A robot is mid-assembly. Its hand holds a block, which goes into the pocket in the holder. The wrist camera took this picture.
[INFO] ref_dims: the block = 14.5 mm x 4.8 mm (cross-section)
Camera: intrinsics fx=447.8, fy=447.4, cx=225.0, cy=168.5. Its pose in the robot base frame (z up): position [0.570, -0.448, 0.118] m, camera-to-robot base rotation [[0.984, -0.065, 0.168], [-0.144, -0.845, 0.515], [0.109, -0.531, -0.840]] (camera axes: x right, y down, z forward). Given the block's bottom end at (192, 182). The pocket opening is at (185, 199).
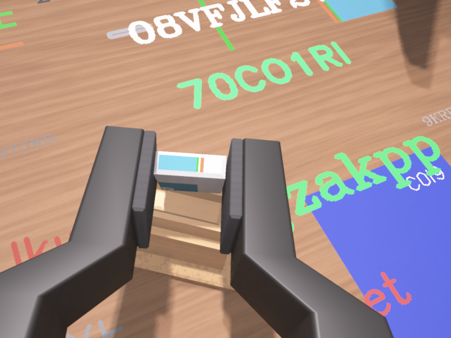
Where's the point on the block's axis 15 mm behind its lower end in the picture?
(190, 169)
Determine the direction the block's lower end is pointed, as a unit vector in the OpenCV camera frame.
[-0.05, 0.21, 0.98]
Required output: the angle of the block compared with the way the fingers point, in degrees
70
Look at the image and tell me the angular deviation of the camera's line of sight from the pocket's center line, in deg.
28
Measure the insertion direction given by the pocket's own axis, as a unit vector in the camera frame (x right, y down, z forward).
[-0.11, 0.53, 0.84]
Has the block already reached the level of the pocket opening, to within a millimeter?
yes
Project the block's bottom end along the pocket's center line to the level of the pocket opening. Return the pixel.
(191, 184)
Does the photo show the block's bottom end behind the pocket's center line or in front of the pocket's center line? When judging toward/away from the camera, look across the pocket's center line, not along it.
behind
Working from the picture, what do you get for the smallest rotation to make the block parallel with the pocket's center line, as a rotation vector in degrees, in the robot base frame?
[-19, 6, 0]
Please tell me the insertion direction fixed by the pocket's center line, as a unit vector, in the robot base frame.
[0.00, 0.00, -1.00]
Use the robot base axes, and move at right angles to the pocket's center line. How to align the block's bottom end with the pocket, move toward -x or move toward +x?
-x
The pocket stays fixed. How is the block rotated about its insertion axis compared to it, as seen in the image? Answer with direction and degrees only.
counterclockwise 10 degrees
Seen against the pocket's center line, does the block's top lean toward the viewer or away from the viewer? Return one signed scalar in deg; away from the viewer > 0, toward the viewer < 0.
-20
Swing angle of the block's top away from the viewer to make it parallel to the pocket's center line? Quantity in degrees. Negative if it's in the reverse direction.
20
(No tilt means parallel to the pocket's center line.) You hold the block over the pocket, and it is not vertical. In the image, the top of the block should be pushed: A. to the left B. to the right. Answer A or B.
B
